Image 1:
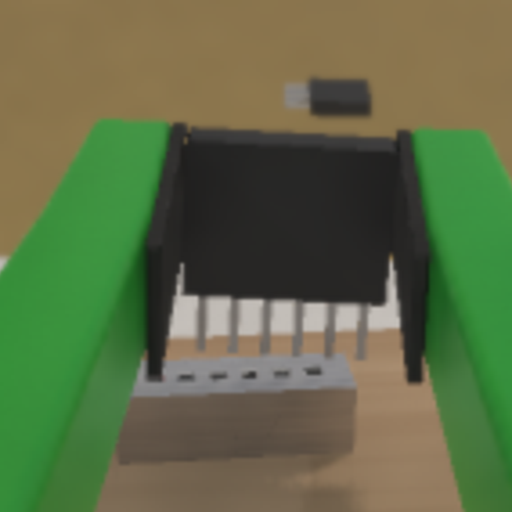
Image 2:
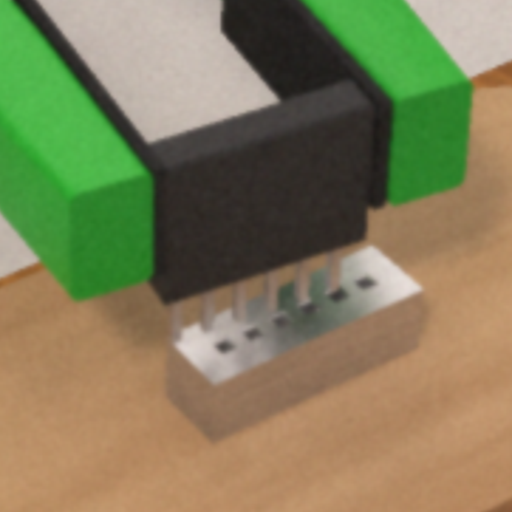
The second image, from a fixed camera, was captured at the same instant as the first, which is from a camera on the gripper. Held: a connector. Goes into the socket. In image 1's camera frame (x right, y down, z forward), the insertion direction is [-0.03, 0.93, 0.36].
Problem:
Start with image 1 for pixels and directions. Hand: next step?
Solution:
Swing the connector's back end 2 deg to the near side, pivoting on its leading end. Turn it 9 deg counterclockwise, as seen from its back end. Shift the connector 5 mm left and 1 mm to the near side. Then guide it straight in.
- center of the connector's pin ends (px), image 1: (280, 354)
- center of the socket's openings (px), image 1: (234, 374)
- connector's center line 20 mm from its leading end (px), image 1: (290, 181)
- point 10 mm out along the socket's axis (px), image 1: (235, 291)
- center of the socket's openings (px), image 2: (295, 313)
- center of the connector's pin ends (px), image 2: (254, 312)
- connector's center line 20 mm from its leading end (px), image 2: (258, 161)
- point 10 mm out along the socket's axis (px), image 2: (299, 237)
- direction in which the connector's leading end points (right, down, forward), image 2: [0.06, 0.75, 0.66]
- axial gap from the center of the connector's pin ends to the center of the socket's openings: 2 mm
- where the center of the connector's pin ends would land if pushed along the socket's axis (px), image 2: (253, 330)
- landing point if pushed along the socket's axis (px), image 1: (280, 373)
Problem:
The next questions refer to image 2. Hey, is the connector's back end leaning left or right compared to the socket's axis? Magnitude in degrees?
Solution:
0 deg
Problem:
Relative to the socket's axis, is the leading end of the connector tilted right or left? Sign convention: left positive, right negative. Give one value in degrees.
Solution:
0
